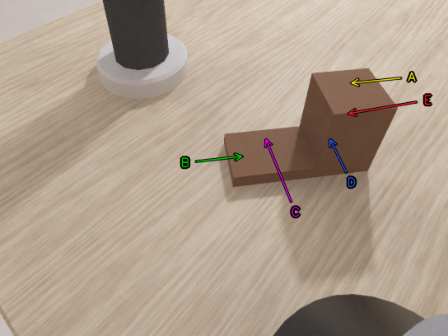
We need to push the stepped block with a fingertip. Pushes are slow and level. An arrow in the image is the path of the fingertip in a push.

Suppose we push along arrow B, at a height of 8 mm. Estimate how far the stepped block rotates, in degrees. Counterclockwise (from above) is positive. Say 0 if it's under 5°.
0
